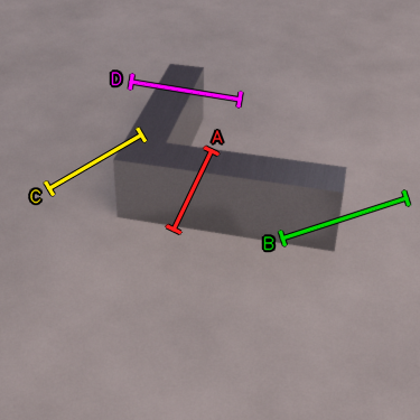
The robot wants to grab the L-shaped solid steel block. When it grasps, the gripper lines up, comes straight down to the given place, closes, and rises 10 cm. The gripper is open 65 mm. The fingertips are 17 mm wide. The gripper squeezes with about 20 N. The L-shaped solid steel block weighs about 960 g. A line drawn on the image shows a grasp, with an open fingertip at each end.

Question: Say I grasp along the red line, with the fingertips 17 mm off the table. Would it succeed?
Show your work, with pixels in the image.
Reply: Open fingertips: (173, 229) and (211, 150)
Way in: clear.
The fingers overlap it by 16 mm from their tips.
Width at the pads: 19 mm
Once gripped, the pads press on it head-on.
Weight: about 960 g
Center of mass: (200, 162), 22 mm horizontally from the middle of where it's gripped
The pads can hold that.
Answer: Yes
